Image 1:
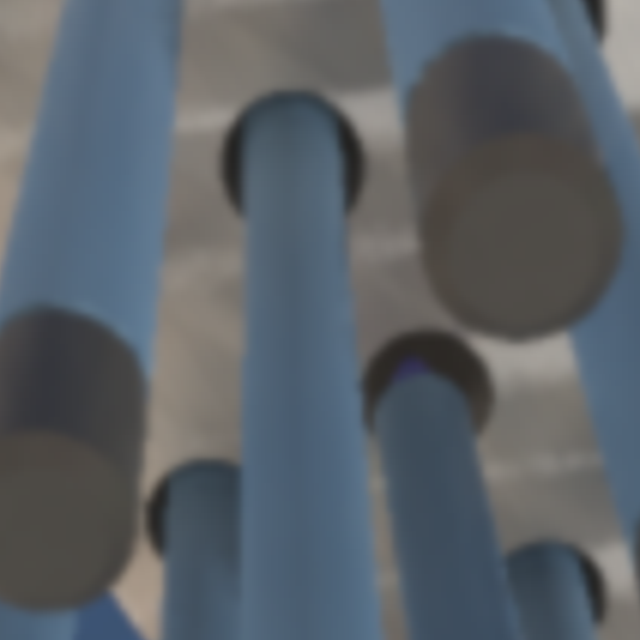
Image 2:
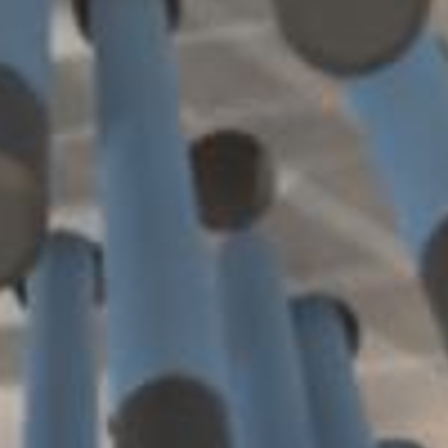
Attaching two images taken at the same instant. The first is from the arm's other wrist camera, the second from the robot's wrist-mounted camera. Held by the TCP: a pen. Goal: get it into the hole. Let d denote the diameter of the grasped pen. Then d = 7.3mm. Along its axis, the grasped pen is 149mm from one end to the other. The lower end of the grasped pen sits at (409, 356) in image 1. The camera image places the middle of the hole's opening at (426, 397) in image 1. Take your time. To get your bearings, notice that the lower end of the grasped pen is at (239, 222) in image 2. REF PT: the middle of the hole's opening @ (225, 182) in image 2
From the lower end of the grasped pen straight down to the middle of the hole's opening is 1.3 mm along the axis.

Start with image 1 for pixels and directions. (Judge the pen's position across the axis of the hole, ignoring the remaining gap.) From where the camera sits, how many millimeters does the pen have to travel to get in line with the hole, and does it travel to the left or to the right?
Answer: 0.9 mm, to the right
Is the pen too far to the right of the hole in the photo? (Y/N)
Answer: N
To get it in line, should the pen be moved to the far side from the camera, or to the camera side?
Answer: To the far side from the camera, 4.0 mm.
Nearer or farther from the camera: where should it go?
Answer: farther
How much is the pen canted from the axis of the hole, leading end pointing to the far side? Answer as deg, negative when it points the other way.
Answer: -2
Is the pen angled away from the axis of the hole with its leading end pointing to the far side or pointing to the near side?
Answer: near side
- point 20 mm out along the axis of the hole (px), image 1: (440, 499)
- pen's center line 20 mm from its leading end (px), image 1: (430, 463)
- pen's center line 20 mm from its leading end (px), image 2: (249, 293)
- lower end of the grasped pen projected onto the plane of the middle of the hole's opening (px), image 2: (238, 217)
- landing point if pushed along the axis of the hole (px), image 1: (408, 350)
